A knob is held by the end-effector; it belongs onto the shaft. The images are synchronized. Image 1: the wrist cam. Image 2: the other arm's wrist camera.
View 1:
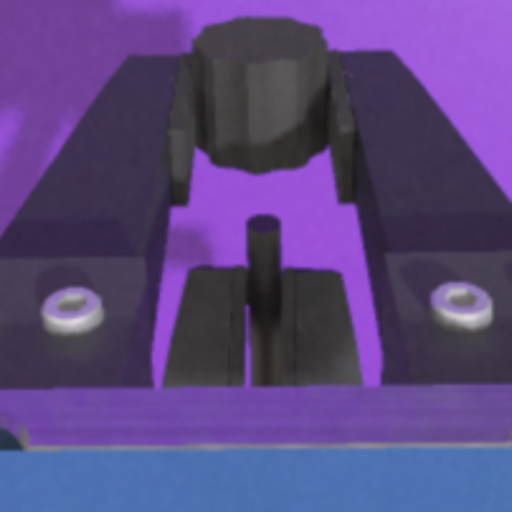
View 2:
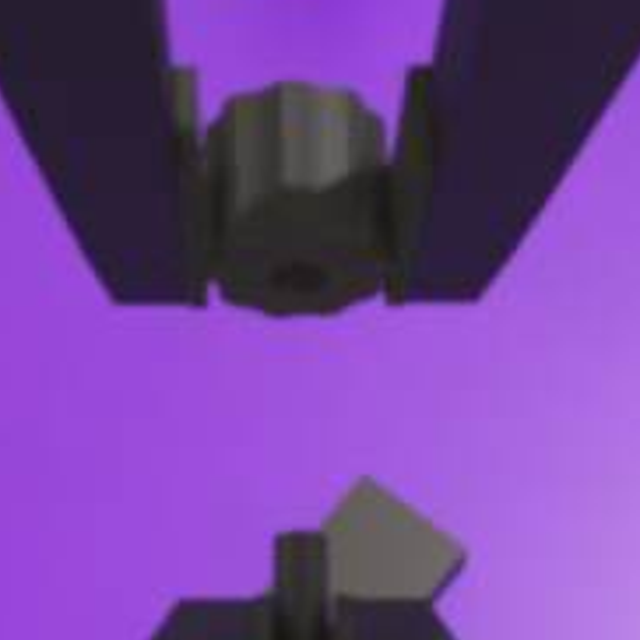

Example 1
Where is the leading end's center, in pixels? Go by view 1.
(261, 144)

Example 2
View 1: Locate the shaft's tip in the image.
(263, 223)

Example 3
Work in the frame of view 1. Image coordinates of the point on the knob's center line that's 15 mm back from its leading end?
(259, 38)

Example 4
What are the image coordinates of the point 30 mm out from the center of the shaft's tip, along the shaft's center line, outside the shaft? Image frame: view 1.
(259, 40)

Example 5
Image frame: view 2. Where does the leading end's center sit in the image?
(299, 279)

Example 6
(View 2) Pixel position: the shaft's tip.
(299, 537)

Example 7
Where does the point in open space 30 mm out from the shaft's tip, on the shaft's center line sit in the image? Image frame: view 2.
(292, 264)

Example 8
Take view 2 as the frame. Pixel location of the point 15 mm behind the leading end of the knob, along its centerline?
(295, 136)

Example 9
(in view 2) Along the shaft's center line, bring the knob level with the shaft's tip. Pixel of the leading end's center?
(304, 491)

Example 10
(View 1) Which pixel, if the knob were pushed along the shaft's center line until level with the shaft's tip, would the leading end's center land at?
(264, 277)

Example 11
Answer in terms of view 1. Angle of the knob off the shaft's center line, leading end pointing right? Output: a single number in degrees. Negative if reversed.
0

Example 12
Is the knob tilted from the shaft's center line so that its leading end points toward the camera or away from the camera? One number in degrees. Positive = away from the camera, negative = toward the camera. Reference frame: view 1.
0

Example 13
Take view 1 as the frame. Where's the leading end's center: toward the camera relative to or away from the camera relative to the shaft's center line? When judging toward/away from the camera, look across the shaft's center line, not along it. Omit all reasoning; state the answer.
Toward

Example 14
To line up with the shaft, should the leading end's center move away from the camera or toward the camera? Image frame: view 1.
Away
